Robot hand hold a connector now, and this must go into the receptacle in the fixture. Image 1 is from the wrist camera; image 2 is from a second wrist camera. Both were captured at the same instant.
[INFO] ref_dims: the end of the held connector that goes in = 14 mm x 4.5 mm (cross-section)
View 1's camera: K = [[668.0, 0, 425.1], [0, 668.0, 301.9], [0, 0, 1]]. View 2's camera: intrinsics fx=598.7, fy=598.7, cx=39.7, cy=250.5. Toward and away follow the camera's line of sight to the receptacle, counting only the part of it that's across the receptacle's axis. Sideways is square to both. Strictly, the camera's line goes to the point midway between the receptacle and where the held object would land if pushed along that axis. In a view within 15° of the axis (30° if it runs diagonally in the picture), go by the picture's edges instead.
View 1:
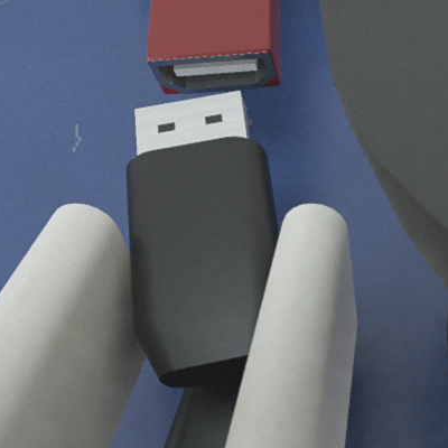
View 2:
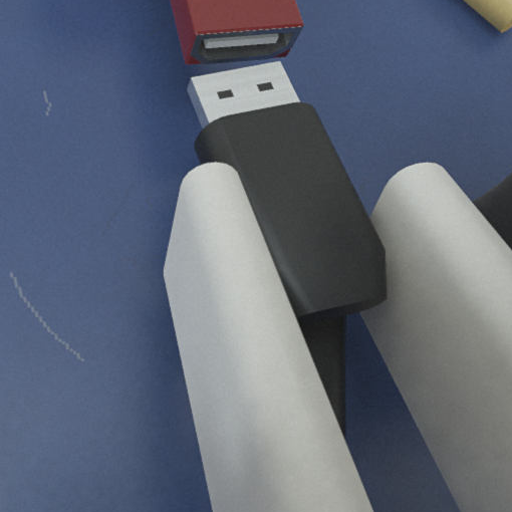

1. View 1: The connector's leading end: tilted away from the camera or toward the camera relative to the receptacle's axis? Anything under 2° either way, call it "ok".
away
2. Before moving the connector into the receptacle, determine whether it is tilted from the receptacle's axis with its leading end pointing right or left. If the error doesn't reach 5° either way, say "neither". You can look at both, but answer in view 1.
left
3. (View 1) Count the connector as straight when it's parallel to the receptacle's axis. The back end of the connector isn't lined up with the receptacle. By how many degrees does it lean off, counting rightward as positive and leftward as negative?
+6°
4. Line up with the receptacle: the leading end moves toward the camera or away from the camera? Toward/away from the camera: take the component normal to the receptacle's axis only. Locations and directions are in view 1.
toward
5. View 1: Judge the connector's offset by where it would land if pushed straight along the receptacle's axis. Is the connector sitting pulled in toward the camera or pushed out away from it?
Pushed out away from the camera, 1 mm.
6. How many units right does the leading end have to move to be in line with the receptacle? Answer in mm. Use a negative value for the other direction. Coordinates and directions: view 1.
3
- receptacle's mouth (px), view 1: (215, 74)
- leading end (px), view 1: (193, 109)
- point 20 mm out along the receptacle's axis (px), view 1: (211, 196)
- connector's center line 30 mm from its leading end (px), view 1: (213, 305)
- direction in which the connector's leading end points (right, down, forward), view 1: [-0.22, -0.89, 0.40]
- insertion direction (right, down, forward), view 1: [-0.09, -0.92, 0.39]
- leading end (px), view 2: (230, 78)
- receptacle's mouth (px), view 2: (243, 46)
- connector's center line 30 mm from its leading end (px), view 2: (308, 253)
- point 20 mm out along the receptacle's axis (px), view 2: (274, 156)
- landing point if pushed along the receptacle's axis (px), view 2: (223, 50)
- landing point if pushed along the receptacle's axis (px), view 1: (194, 78)
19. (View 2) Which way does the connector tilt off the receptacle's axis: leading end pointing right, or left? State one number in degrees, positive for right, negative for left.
-7
